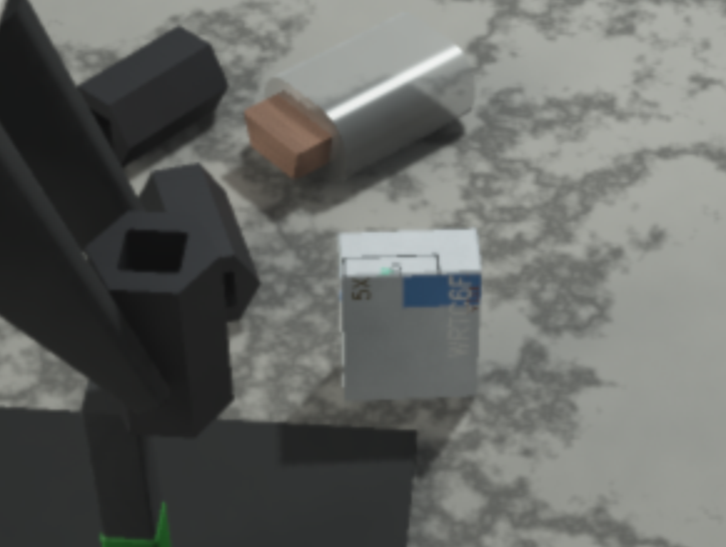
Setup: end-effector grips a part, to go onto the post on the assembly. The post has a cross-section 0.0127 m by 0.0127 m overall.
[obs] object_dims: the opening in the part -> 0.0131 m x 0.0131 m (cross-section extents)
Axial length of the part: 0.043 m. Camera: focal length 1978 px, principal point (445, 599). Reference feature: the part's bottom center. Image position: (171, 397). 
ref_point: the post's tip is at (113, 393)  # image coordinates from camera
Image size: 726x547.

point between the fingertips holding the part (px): (166, 353)
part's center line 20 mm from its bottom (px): (163, 331)
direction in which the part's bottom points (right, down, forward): [-0.02, 0.63, 0.77]
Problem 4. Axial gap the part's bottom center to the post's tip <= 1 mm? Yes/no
yes
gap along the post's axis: 0.2 mm
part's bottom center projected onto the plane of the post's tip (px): (171, 398)
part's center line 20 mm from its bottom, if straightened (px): (163, 331)
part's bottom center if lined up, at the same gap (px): (113, 393)
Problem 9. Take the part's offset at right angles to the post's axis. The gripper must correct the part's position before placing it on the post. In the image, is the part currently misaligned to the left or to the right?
To the right
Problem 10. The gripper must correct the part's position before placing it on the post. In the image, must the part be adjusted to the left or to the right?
To the left
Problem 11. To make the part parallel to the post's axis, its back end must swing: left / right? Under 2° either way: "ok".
ok
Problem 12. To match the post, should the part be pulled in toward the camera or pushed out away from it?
Pushed out
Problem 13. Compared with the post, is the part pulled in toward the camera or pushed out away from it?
Pulled in
